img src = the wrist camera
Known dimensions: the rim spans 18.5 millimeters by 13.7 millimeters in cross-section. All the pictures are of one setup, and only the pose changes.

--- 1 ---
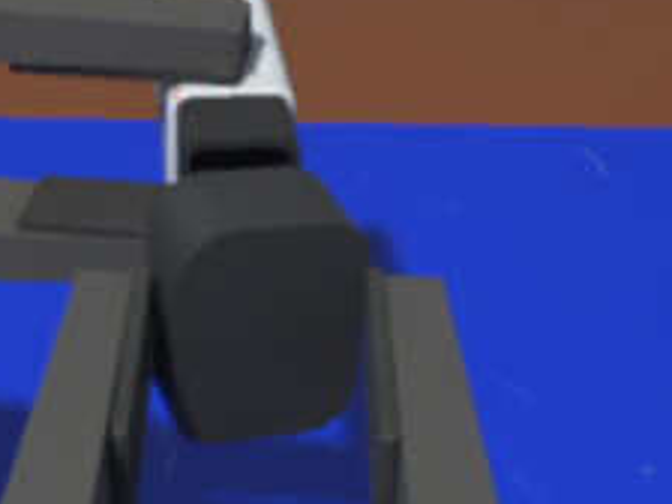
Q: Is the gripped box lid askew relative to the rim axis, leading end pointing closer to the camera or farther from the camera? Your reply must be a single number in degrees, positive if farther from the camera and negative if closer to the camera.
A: -2
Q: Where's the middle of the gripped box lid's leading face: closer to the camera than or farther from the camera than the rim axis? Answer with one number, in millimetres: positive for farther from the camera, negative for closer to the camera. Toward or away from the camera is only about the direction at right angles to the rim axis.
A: -1
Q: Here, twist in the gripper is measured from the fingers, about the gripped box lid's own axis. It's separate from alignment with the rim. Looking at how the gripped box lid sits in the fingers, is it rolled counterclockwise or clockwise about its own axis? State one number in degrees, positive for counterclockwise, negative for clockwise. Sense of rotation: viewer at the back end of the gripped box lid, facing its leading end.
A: -5
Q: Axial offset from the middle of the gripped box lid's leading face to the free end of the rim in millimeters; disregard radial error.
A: 14 mm

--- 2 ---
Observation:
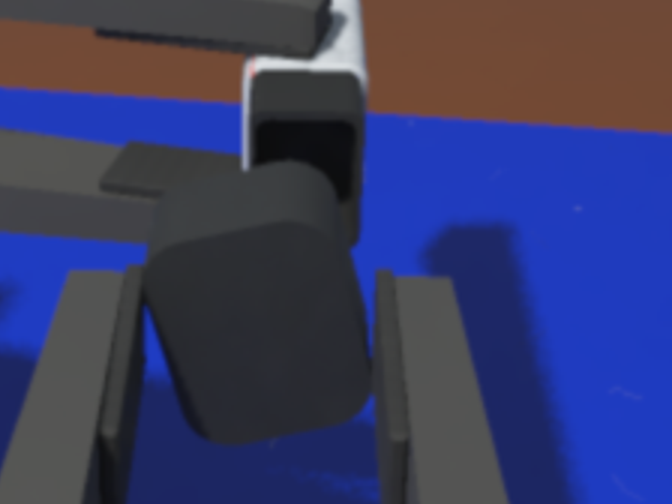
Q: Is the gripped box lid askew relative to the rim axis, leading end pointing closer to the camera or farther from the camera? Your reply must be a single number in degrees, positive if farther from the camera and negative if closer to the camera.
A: 0
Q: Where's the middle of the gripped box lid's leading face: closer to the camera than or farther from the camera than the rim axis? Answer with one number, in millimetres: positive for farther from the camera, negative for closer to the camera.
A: 0
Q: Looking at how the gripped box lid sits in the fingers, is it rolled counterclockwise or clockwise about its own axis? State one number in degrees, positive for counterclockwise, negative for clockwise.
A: 15
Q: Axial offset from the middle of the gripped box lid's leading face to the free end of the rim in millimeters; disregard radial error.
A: 19 mm

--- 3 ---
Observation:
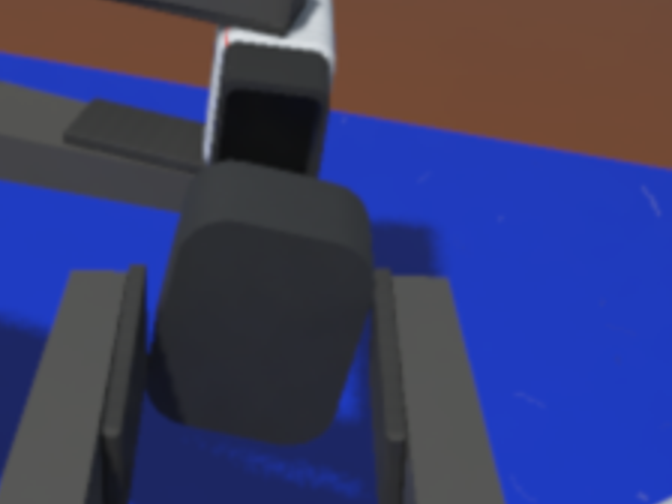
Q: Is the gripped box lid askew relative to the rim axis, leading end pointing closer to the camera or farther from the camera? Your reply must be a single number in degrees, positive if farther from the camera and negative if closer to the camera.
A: 0
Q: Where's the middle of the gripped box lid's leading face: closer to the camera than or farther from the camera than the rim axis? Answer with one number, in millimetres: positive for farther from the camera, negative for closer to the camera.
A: 0
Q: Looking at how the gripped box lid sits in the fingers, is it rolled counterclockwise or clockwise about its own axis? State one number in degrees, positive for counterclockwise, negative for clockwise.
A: -13
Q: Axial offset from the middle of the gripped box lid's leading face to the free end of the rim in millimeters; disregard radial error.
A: 28 mm

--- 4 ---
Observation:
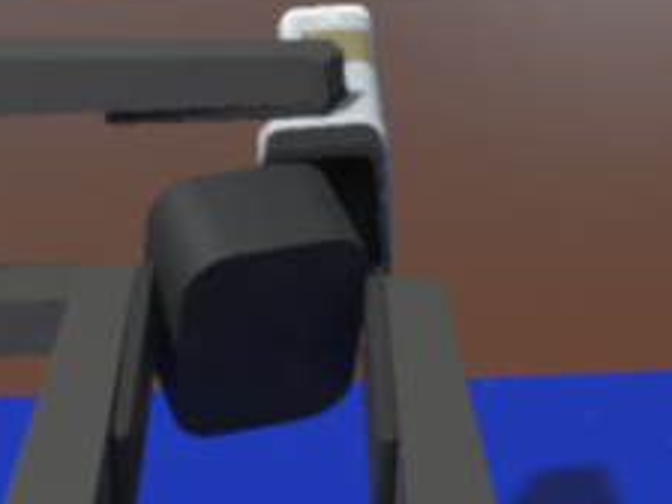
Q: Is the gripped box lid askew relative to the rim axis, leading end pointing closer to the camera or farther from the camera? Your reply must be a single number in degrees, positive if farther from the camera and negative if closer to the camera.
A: -24
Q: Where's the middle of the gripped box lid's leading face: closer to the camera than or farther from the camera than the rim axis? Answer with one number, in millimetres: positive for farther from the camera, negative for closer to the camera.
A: 2
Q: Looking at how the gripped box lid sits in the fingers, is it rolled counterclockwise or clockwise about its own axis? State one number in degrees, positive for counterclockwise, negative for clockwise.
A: -4
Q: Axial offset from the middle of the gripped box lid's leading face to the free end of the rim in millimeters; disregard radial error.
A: 10 mm

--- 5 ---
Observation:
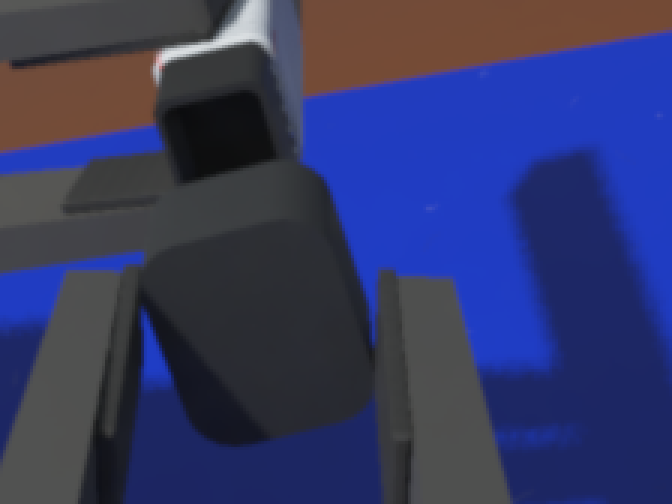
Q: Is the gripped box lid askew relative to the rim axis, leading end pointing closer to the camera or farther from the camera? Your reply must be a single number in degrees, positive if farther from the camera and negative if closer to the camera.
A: 0
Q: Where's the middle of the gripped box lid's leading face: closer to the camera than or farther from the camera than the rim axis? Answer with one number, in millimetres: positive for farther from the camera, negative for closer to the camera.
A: 2
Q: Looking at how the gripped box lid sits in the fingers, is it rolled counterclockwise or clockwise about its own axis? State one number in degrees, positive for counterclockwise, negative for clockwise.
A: 18
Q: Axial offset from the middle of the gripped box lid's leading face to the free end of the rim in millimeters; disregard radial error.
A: 22 mm

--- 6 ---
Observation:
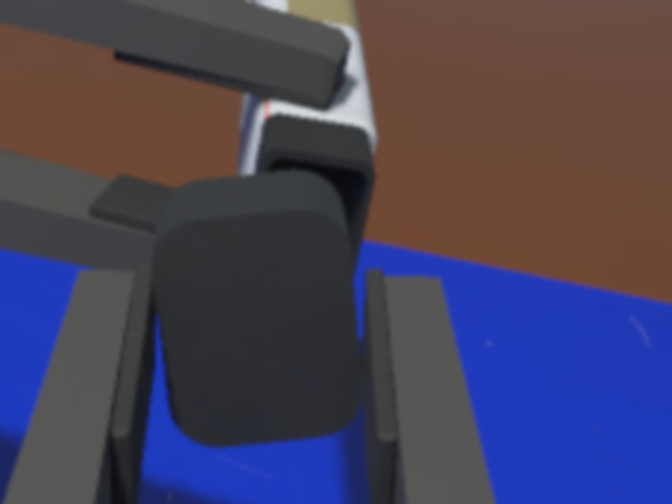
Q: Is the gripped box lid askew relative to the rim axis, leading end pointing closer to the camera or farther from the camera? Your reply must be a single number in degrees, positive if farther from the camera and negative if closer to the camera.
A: 5
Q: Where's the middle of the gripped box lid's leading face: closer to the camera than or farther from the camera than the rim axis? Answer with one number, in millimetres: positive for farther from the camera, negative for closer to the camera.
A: -2
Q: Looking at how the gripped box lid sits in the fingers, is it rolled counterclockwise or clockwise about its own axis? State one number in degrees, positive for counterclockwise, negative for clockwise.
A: 7
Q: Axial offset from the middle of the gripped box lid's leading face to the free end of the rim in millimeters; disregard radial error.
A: 19 mm
